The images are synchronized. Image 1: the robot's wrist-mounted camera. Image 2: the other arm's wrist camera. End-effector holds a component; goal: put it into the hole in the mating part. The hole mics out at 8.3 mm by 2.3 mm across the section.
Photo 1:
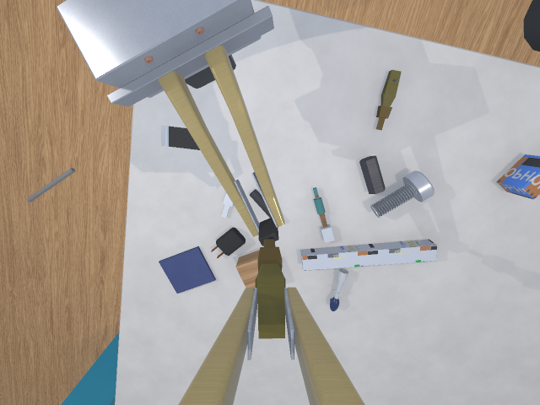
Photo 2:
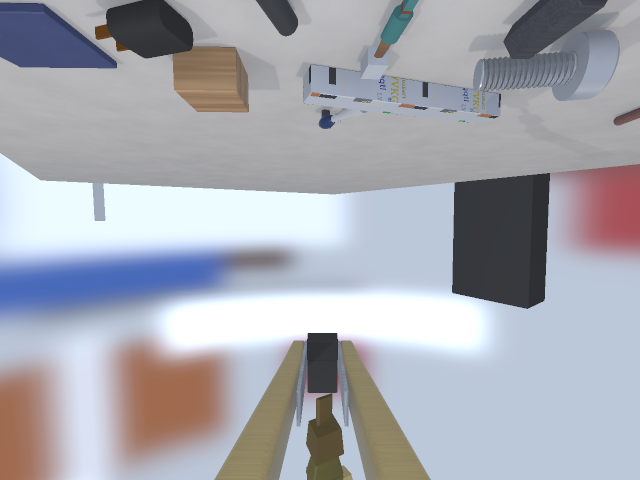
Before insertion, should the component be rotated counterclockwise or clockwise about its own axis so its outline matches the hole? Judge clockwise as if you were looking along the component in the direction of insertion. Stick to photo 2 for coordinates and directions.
counterclockwise
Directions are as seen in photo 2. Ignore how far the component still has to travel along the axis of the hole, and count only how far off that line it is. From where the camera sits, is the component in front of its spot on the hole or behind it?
in front
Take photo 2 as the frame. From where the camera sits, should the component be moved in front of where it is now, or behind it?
behind
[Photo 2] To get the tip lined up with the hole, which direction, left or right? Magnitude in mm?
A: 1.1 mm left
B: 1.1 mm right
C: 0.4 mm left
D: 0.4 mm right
A
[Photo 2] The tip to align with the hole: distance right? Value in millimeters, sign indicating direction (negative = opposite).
-1.1
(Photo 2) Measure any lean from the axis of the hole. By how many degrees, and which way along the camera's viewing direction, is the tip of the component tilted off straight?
2° toward the camera
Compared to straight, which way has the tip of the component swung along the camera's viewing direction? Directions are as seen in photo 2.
Toward the camera
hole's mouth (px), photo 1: (268, 239)
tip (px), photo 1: (269, 240)
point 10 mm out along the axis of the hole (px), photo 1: (268, 248)
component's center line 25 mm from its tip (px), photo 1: (269, 265)
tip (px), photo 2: (325, 396)
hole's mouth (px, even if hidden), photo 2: (322, 388)
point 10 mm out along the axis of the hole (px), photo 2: (322, 408)
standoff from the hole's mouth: 3.0 mm
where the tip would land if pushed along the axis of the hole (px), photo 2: (325, 390)
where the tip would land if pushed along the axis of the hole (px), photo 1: (269, 237)
